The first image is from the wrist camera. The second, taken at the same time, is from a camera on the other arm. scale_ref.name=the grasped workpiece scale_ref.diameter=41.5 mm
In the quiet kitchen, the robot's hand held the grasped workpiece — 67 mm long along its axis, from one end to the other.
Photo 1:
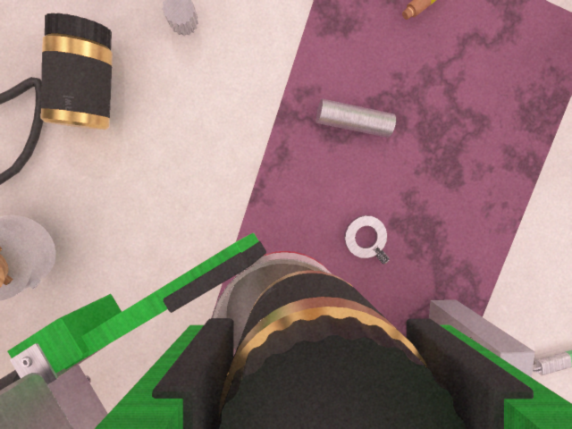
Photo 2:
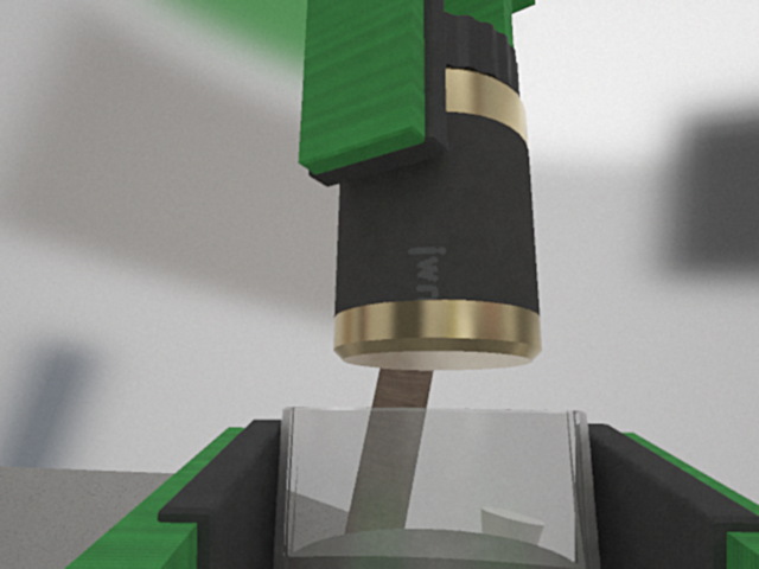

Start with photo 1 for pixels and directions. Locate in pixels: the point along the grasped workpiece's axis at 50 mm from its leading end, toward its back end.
[327, 409]
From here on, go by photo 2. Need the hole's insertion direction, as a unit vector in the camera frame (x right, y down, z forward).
[-0.01, 0.97, -0.25]
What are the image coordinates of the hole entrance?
[429, 408]
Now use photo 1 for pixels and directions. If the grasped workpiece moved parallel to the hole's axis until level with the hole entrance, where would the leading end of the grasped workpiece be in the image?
[308, 324]
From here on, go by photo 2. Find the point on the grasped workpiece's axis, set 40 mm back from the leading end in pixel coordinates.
[433, 181]
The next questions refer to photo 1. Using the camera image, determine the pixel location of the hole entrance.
[284, 333]
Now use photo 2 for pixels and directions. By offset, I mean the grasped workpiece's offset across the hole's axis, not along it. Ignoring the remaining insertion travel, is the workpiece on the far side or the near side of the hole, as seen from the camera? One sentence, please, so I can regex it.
It is on the far side.
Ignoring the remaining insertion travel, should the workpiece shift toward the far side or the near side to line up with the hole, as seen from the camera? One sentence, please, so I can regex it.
It should shift toward the near side.
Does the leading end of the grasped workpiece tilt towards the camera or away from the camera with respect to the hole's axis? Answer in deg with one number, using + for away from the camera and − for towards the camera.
0
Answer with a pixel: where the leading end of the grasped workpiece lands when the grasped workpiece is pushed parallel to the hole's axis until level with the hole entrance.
[436, 409]
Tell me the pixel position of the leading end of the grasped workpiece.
[435, 362]
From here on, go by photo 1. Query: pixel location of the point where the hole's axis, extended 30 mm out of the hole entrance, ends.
[283, 366]
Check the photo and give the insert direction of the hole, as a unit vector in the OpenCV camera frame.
[0.00, 0.01, 1.00]
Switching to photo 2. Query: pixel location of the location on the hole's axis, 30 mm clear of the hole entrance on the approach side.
[428, 250]
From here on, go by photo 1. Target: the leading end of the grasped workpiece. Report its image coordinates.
[310, 332]
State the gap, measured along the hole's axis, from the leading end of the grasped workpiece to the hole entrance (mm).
9.1 mm
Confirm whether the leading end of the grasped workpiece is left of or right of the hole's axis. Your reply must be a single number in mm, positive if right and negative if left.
8.8
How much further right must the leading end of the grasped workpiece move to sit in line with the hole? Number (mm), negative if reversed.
-8.8
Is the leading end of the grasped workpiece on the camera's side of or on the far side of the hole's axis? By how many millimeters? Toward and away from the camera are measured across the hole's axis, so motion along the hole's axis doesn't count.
Camera's side, 2.1 mm
